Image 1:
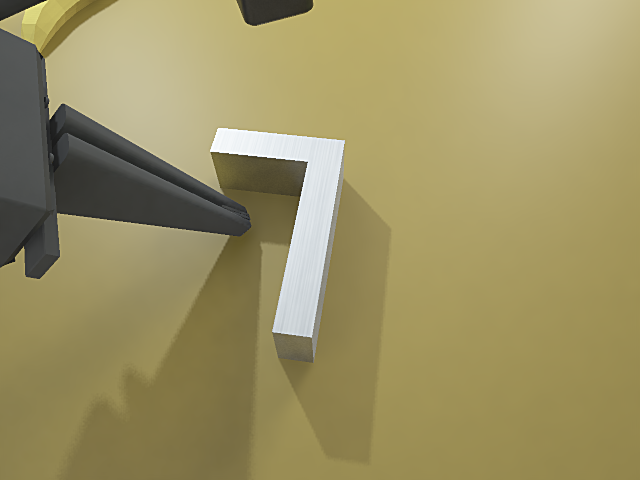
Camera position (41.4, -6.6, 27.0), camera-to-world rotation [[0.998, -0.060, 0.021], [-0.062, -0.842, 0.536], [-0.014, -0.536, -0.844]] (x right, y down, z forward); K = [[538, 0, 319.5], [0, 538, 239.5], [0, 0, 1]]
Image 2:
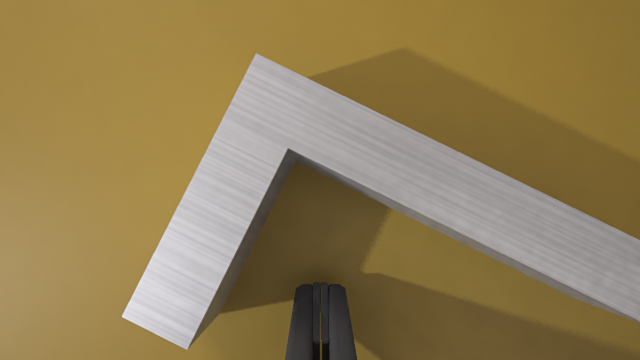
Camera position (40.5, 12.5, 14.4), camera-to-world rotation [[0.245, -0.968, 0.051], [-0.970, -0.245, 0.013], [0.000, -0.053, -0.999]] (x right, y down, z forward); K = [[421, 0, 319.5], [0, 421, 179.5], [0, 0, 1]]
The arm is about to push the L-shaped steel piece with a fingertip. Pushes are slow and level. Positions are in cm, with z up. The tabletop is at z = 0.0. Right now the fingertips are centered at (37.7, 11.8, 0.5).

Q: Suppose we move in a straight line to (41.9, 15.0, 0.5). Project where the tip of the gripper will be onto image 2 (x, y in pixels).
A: (258, 142)

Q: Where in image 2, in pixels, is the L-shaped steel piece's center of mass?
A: (367, 202)

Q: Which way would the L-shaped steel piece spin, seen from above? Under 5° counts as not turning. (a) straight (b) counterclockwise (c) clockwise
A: c

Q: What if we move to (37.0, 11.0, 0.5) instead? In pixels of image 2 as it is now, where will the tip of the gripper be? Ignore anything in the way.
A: (338, 319)
